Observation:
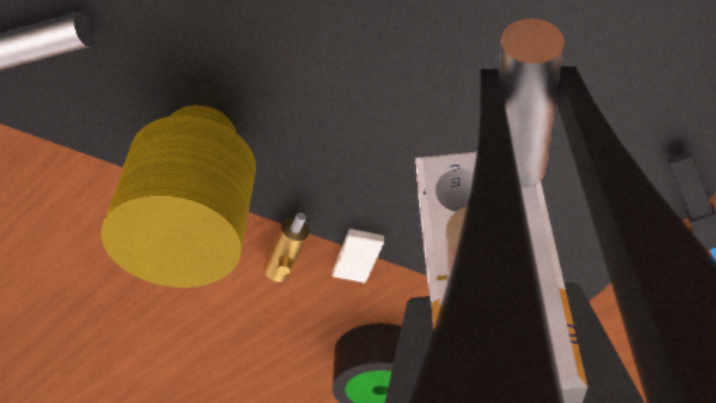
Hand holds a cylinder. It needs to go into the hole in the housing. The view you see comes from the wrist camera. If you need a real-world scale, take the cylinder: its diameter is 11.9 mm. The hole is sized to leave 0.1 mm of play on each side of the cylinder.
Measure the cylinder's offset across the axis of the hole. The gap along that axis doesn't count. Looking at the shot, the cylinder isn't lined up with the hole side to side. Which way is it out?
Right

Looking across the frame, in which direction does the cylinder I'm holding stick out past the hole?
To the right.

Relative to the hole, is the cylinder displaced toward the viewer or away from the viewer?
Away from the viewer

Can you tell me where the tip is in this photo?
(520,166)

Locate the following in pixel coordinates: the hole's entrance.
(461,190)

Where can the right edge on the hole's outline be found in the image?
(487,191)

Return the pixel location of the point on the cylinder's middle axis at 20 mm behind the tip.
(525,112)

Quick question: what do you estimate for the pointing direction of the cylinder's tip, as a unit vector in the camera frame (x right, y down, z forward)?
[0.08, 0.62, 0.78]

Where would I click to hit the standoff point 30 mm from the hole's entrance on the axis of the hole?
(461,107)

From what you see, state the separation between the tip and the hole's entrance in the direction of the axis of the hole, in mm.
1.4

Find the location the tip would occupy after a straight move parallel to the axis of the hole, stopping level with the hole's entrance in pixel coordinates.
(520,169)

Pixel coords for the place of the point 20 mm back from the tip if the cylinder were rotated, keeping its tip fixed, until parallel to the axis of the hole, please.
(525,112)

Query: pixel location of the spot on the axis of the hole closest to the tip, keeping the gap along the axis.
(461,186)

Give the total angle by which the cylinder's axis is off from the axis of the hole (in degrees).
0
